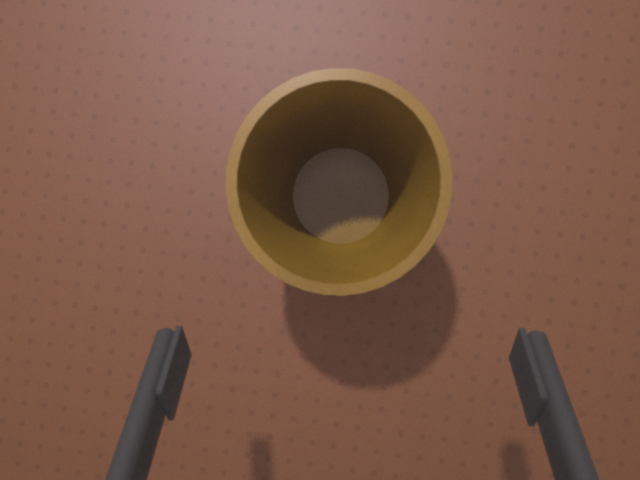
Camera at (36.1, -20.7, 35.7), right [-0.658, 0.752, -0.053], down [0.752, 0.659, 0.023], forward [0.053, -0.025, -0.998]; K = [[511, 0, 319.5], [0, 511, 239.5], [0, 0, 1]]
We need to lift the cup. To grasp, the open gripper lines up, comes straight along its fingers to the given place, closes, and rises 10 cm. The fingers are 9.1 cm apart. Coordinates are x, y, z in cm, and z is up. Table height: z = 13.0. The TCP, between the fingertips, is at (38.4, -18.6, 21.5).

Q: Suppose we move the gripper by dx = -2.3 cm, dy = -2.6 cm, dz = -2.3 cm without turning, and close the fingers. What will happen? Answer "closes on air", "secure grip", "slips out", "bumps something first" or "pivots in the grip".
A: secure grip

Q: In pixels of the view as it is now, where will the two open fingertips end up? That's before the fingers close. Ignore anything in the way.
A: (195, 218) and (476, 216)

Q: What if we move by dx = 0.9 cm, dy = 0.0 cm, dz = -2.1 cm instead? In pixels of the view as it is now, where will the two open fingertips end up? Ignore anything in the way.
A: (188, 347) and (471, 349)

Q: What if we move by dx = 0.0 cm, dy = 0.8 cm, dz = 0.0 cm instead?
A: (208, 358) and (535, 361)

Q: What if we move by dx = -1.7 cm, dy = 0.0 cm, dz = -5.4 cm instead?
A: (258, 277) and (497, 278)

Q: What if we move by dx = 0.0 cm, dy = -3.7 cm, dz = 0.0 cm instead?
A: (90, 253) and (411, 253)

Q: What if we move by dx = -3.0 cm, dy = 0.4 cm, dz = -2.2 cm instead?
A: (277, 263) and (564, 263)
